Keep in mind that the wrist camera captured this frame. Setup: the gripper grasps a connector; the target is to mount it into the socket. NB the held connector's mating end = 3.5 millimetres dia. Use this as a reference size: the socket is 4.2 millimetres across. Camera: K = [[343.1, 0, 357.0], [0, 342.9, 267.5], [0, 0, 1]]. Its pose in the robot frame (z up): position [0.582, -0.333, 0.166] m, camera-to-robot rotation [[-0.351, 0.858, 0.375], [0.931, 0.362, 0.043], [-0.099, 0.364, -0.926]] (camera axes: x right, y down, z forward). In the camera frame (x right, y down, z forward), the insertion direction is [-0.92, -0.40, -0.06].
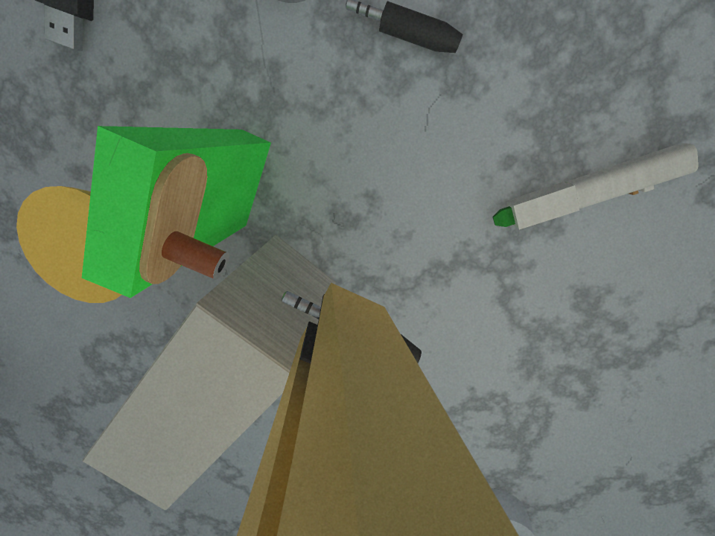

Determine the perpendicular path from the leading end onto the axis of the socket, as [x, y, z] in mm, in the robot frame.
[-1.1, 0.0, 0.1]
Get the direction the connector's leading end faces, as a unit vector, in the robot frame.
[-0.08, -1.00, -0.02]
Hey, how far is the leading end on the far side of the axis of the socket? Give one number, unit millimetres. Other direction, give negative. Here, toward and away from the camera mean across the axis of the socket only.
0.7
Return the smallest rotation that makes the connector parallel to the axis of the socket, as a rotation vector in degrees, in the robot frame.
[-1, 0, 2]
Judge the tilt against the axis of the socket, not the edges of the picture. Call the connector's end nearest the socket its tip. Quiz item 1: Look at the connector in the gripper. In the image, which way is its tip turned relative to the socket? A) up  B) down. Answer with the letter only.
A
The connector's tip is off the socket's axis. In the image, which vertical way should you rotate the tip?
Down
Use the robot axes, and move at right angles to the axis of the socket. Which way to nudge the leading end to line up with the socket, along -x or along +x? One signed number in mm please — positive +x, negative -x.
-1.1
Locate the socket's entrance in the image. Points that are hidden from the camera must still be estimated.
(221, 265)
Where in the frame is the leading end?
(283, 295)
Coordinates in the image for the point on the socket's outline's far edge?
(223, 266)
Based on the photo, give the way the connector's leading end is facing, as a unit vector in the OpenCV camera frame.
[-0.90, -0.44, -0.05]
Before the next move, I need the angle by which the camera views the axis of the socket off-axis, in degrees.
73
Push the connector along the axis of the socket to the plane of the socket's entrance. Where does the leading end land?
(220, 269)
